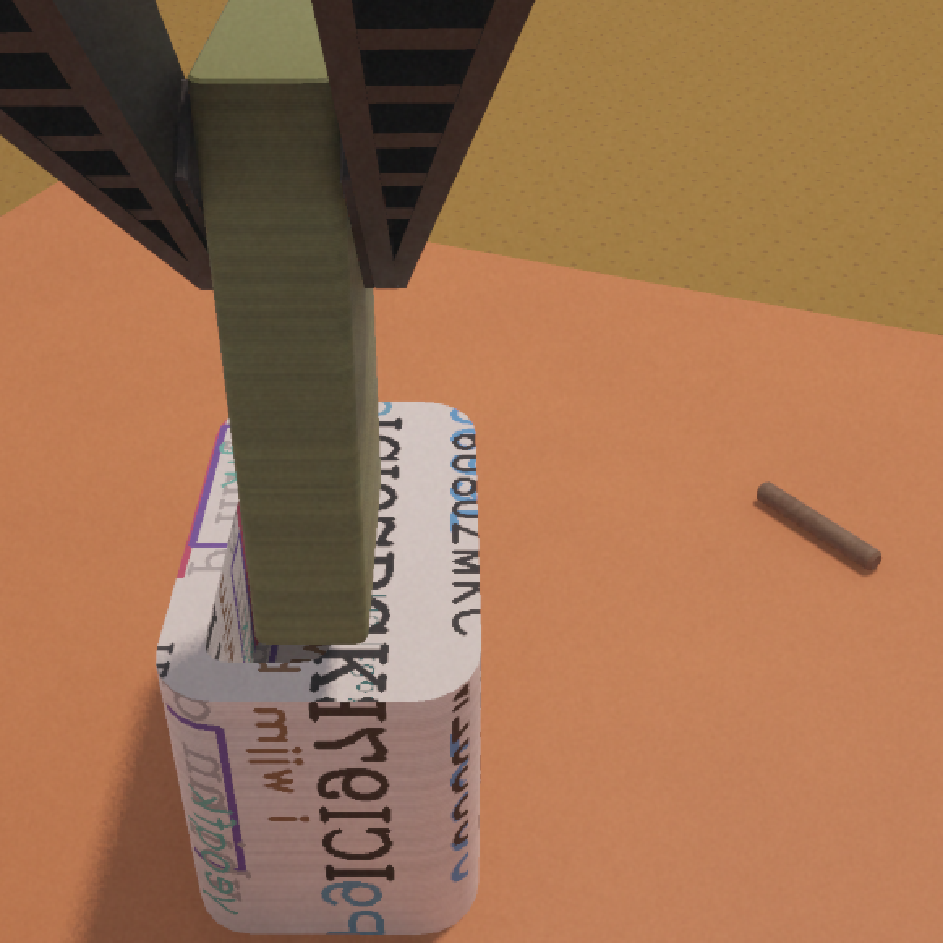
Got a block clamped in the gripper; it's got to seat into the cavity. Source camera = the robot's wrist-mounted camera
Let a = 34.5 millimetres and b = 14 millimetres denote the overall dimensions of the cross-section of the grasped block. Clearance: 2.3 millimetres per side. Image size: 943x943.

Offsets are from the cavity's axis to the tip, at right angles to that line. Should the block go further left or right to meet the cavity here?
left

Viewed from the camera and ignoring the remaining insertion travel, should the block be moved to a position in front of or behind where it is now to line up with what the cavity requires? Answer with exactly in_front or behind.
behind

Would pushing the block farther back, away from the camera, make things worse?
No

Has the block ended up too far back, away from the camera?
No
